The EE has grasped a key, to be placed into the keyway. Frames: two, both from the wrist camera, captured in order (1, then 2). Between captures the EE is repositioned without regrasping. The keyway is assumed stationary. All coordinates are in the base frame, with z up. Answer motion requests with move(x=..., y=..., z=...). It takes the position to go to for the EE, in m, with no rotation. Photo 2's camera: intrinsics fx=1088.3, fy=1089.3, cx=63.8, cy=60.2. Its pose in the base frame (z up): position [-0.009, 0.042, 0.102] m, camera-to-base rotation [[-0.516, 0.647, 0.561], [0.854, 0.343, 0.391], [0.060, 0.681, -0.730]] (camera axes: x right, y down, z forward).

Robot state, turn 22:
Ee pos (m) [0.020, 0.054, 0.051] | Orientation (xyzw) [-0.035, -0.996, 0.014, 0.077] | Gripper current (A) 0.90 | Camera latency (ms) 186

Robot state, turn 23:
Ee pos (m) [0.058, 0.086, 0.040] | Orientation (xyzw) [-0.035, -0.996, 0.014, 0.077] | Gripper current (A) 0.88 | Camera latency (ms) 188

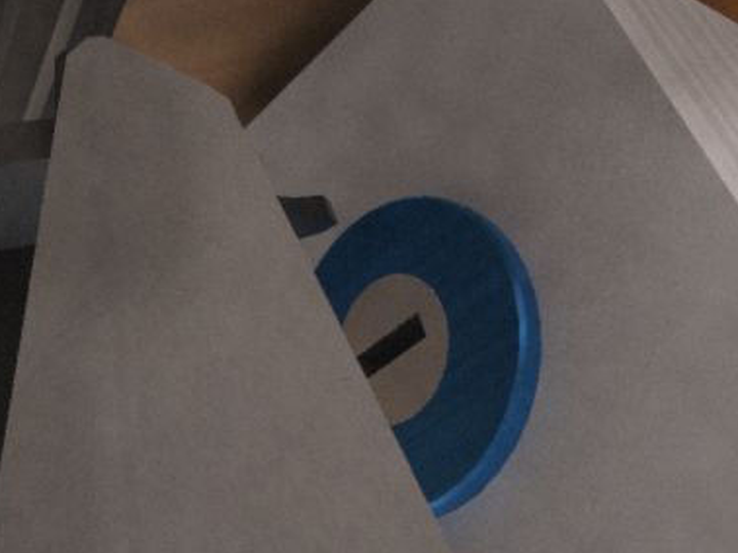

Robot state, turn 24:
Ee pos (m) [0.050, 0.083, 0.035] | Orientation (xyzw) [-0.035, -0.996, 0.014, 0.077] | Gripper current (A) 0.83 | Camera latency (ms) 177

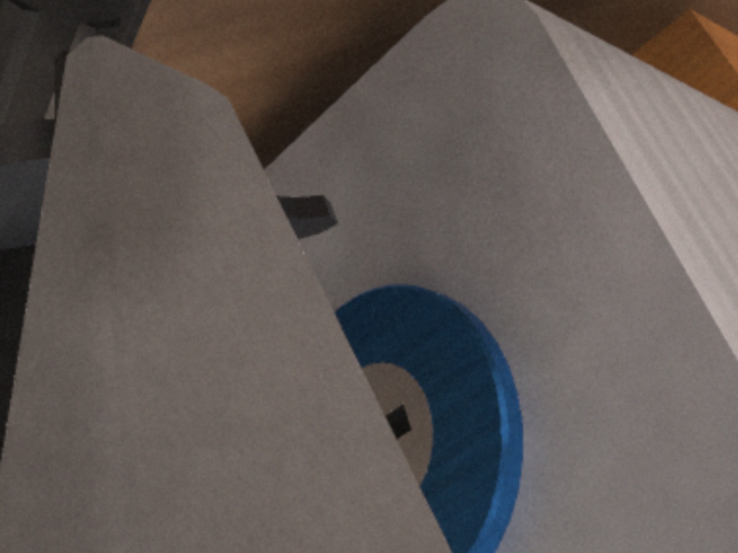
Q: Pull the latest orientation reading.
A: [-0.035, -0.996, 0.014, 0.077]
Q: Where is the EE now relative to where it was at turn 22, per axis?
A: [0.030, 0.029, -0.016]
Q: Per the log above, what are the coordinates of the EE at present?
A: [0.050, 0.083, 0.035]
